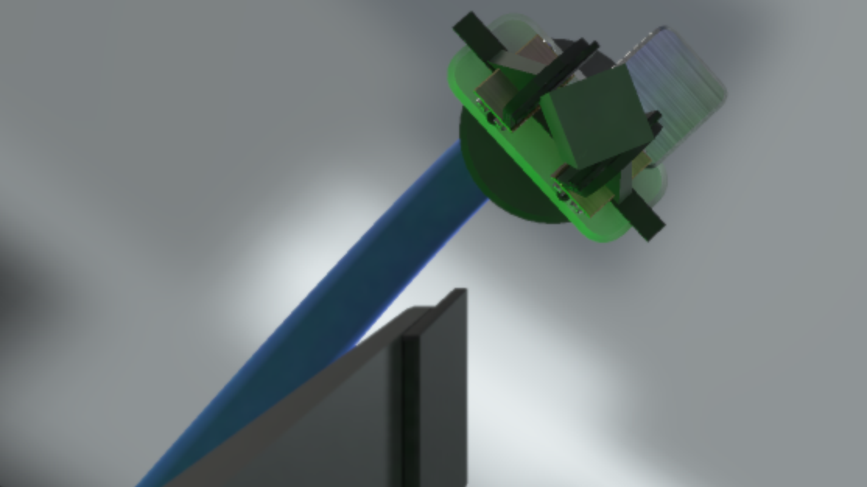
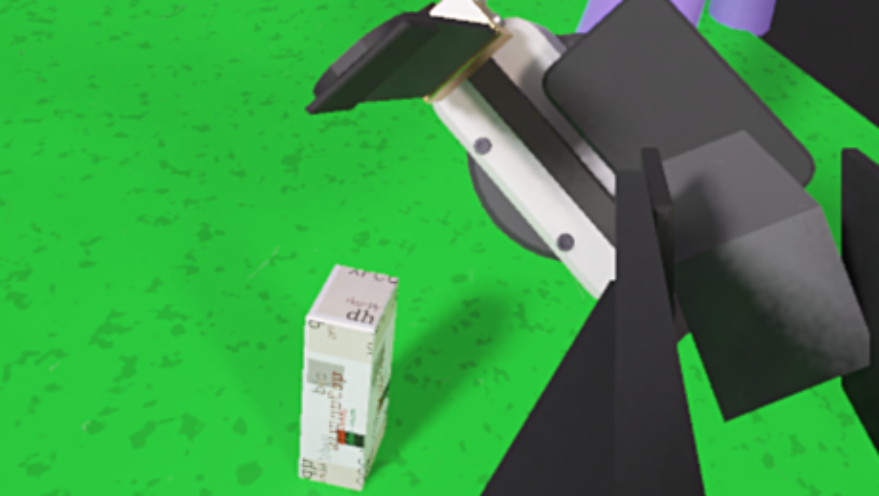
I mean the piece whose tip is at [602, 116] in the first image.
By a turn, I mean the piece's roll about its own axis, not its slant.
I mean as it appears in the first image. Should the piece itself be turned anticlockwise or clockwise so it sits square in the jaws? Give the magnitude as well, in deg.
21° anticlockwise

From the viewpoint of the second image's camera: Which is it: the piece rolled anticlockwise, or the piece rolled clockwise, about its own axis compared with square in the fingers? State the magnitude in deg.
21° anticlockwise

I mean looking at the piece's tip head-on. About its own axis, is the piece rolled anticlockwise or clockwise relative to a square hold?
Clockwise

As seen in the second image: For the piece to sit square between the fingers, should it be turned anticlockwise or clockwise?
Clockwise
